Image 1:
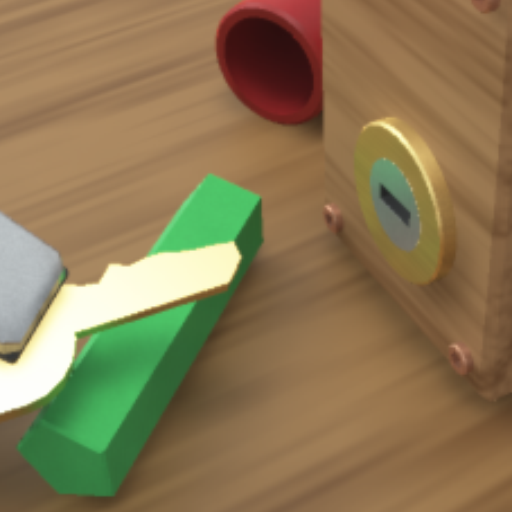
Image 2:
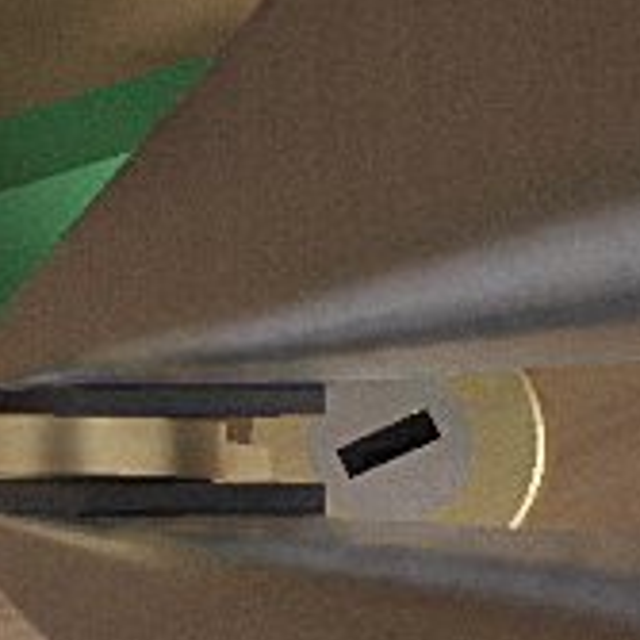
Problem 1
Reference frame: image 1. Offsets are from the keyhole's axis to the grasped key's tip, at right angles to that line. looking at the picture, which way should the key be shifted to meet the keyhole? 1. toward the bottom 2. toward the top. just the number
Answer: 1

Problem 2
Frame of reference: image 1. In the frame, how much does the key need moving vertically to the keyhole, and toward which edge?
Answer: 0.6 mm, toward the bottom edge

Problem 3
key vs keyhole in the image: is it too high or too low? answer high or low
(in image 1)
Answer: high

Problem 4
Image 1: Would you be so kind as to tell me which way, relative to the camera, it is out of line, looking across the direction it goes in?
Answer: Toward the camera

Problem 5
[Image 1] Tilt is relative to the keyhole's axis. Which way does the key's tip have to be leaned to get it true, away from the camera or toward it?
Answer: Away

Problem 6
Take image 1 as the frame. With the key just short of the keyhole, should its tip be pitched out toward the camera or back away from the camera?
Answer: Back away from the camera

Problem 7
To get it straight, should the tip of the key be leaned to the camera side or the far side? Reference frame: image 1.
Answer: Lean it 2° to the far side.
